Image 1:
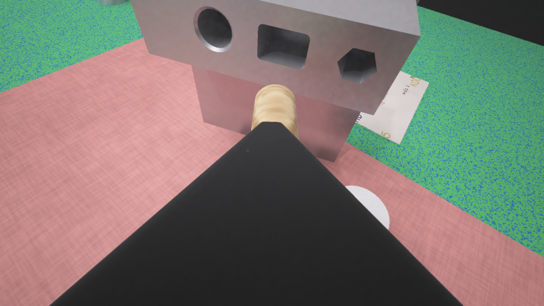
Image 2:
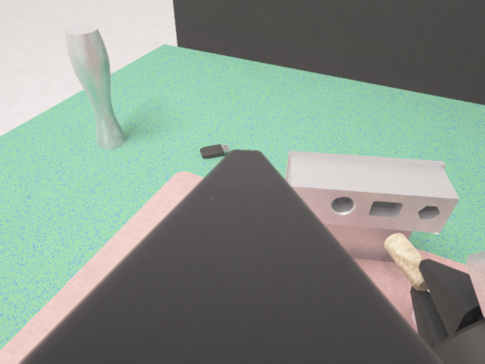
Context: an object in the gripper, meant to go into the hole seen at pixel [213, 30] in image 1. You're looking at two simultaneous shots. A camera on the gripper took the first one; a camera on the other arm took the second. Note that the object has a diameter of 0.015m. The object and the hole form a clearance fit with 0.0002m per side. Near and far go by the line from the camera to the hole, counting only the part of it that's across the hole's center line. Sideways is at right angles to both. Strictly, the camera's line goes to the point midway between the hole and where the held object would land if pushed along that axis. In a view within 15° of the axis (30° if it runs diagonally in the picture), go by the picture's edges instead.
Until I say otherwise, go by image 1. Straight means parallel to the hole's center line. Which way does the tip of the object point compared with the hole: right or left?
Left
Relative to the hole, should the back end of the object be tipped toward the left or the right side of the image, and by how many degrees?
Toward the left side, 11 degrees
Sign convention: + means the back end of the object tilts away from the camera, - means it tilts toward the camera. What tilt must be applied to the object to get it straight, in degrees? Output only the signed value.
+14
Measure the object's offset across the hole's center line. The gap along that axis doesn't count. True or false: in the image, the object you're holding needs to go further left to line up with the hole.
True
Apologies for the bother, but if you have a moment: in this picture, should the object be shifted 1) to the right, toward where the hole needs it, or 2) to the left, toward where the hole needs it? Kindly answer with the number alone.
2
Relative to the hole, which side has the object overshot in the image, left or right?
Right
